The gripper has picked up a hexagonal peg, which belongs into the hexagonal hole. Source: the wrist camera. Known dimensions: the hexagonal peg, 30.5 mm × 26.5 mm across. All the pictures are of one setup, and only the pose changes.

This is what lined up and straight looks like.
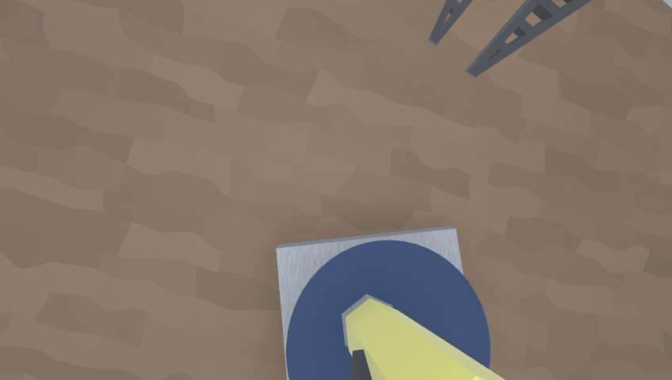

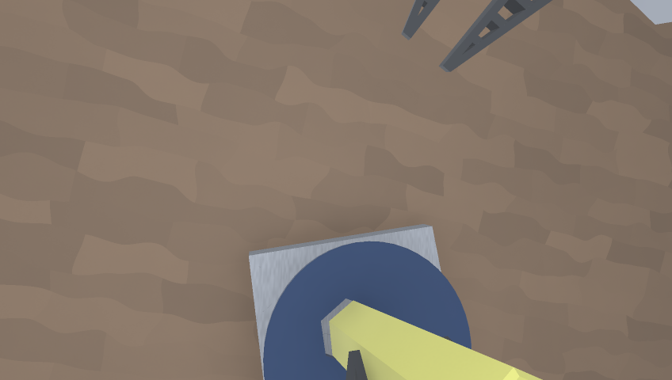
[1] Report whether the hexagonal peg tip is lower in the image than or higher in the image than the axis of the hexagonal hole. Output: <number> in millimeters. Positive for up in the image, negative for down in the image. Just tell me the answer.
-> 0.2
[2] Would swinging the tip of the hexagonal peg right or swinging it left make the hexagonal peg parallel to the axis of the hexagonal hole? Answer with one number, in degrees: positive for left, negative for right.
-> -5
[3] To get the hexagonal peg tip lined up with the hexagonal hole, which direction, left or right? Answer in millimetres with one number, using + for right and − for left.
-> -2.0

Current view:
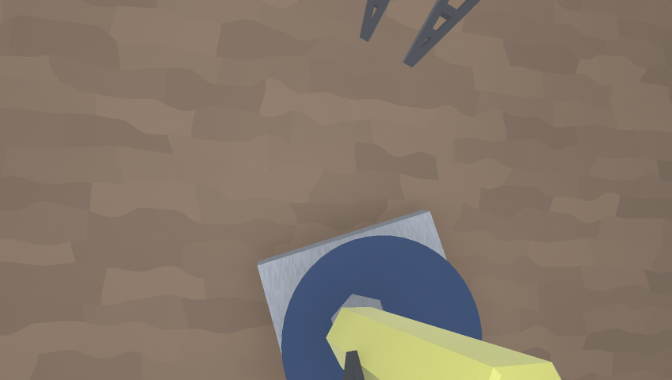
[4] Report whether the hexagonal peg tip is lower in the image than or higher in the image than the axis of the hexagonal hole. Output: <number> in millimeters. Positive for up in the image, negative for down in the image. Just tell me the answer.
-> -2.7
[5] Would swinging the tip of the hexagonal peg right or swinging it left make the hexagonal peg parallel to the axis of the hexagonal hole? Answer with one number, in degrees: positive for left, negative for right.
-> -10
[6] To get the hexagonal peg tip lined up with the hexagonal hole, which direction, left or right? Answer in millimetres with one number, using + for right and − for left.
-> 4.7

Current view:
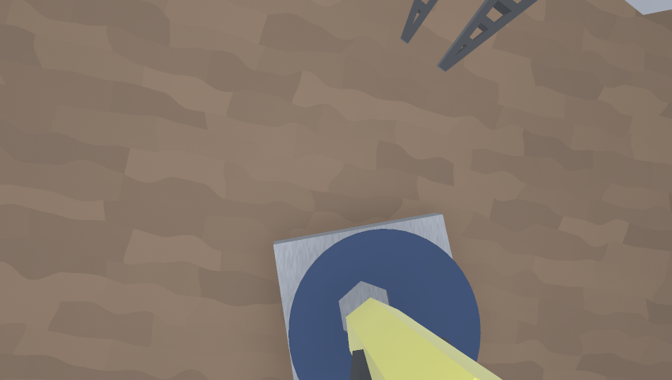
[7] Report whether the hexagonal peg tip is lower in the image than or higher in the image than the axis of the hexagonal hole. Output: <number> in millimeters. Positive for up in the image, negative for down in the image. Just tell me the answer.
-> -5.5
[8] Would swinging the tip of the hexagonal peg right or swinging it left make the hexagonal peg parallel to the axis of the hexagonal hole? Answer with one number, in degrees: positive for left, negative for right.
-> 0
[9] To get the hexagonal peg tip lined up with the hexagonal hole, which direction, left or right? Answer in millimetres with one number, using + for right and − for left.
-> -0.2

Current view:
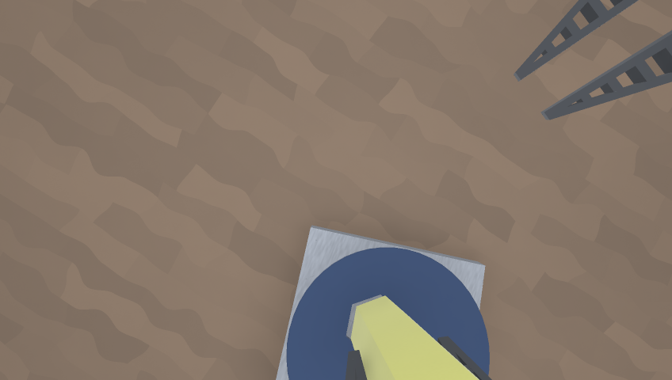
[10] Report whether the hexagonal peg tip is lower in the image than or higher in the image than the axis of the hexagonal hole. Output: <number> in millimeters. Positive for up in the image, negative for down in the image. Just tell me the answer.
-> 2.0
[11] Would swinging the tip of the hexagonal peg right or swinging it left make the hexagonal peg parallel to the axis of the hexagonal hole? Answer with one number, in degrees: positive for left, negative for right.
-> 0
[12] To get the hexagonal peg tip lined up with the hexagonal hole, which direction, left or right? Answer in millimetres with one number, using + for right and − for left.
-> -0.5

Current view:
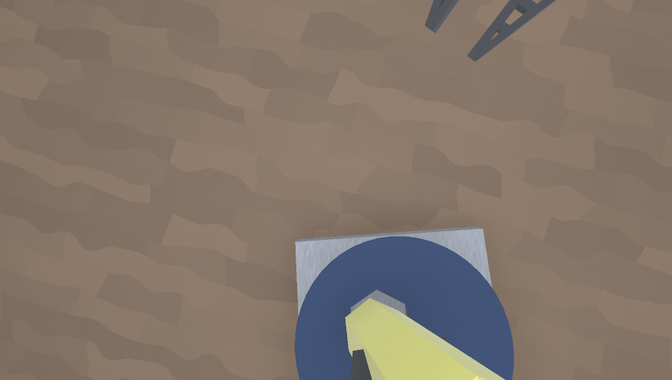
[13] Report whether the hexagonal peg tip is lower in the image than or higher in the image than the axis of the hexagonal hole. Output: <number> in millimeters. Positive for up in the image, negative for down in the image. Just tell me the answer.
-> -2.5
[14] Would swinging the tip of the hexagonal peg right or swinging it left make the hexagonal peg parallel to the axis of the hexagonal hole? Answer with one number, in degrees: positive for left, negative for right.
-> -11
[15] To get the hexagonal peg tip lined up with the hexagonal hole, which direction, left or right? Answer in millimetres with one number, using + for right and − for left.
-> 3.4

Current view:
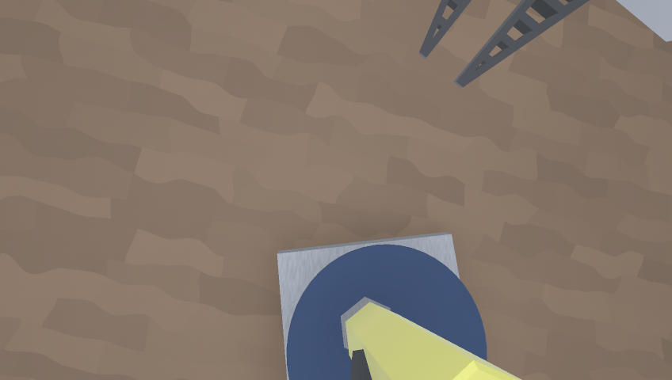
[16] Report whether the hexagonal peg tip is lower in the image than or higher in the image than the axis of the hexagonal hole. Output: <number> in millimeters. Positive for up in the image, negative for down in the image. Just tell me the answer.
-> -0.4
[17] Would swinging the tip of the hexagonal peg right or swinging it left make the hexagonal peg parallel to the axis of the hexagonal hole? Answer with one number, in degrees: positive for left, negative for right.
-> 0
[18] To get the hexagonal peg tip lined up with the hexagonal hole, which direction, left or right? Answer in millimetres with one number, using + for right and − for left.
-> -0.1
